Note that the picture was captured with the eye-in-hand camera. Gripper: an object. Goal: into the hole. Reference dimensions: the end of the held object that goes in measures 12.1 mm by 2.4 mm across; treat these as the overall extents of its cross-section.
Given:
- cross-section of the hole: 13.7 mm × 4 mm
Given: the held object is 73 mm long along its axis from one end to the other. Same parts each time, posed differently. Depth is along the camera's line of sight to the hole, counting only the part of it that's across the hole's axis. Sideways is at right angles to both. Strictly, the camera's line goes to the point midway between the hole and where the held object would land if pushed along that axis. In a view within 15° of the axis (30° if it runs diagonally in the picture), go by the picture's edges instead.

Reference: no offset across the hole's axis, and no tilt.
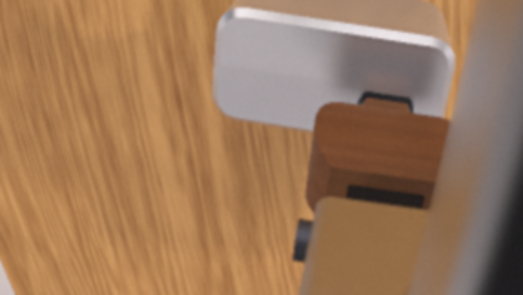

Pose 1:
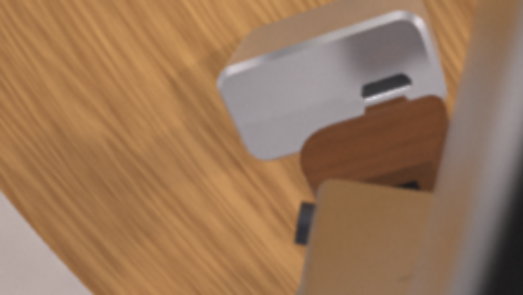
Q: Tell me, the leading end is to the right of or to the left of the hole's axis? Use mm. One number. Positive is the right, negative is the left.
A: 0

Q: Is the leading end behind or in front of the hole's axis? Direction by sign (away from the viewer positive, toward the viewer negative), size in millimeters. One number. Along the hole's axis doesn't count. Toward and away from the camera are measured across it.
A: 0

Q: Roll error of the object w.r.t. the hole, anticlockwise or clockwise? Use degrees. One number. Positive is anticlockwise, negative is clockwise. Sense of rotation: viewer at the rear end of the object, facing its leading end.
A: 0.0

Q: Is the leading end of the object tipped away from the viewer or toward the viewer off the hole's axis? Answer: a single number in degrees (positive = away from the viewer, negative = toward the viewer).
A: -0.1
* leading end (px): (386, 104)
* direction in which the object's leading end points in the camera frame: [0.04, -0.34, 0.94]

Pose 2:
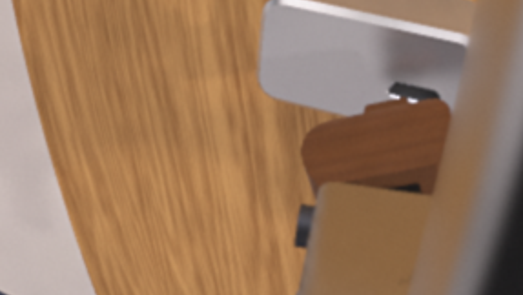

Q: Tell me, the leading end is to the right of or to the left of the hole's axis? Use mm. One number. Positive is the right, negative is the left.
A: -5

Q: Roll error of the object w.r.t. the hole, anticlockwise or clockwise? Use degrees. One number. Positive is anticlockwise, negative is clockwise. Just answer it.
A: 22.9

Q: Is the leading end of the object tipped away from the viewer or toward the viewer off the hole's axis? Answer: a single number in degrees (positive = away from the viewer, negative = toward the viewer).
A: 4.0
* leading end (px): (386, 105)
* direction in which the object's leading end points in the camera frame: [0.04, -0.33, 0.94]

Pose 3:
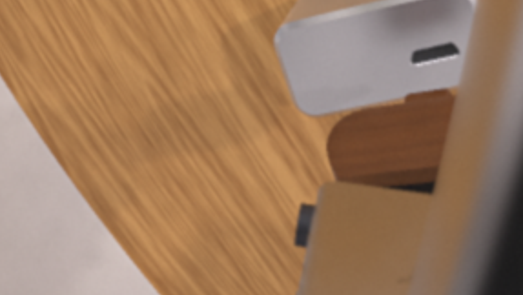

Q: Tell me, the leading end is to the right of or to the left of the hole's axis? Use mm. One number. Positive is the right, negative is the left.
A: -2

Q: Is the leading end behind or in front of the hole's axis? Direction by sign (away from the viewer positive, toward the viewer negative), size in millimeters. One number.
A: 1

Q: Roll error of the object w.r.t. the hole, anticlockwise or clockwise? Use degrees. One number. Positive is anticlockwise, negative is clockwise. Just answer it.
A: -0.8

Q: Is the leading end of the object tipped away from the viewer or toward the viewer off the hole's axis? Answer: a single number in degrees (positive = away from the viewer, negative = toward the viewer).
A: -1.5
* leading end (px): (427, 95)
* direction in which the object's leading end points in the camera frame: [0.20, -0.37, 0.91]

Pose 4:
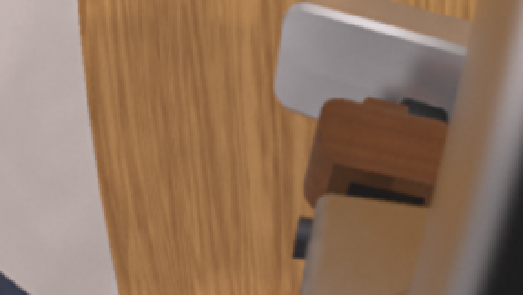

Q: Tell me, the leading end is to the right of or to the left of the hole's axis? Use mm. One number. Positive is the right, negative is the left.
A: -8

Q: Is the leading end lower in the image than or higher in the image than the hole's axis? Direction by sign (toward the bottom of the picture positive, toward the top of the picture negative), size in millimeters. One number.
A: -1

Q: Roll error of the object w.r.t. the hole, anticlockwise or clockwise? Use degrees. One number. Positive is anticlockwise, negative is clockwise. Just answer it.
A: -4.9

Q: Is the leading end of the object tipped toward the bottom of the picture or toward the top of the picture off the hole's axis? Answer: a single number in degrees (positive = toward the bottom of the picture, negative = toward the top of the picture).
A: -9.6
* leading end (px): (386, 105)
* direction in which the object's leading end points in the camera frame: [0.04, -0.33, 0.94]

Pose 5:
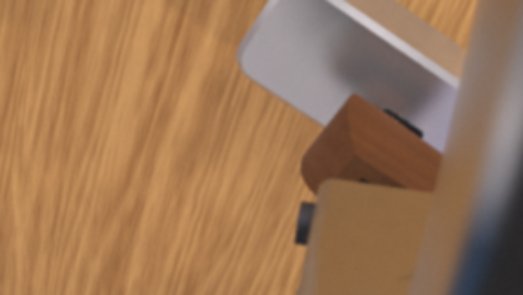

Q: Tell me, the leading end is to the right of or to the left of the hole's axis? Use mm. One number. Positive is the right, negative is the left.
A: -3

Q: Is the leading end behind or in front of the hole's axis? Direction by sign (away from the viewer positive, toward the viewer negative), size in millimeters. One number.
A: -2

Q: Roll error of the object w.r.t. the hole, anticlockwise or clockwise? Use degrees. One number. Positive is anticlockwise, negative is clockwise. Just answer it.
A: -1.2

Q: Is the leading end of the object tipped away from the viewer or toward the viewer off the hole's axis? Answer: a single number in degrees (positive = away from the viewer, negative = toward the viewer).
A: 3.1
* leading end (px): (386, 118)
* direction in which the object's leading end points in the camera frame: [0.04, -0.28, 0.96]

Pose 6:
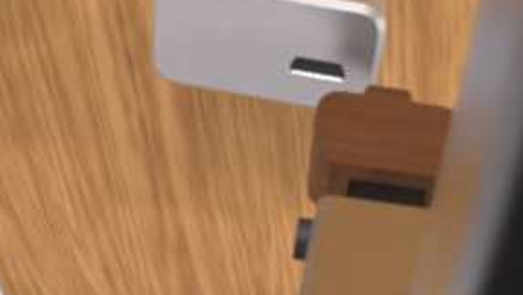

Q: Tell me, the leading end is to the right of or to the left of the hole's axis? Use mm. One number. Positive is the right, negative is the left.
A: 18

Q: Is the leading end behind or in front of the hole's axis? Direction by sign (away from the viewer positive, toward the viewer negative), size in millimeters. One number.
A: 1

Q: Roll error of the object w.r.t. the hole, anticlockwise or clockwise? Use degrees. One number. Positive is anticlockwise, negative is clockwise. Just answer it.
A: 1.1

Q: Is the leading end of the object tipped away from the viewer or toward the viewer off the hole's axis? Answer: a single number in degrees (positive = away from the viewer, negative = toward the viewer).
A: 0.0
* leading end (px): (388, 91)
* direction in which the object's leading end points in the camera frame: [0.05, -0.38, 0.92]

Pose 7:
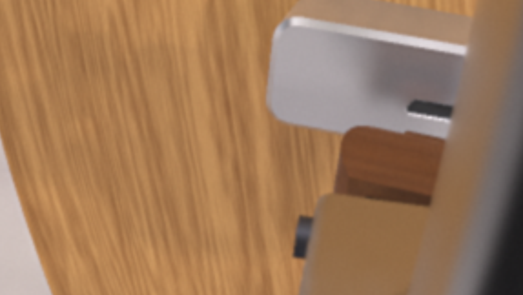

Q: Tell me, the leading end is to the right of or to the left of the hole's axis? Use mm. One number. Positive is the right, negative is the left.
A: -2

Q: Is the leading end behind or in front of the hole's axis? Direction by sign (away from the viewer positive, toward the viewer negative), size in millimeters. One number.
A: 4

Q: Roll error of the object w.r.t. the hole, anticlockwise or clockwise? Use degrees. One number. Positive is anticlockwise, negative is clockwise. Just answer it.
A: 0.3

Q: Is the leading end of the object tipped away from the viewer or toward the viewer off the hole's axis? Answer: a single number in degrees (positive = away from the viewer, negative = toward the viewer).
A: 5.5
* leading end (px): (425, 138)
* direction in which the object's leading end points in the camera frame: [0.20, -0.21, 0.96]
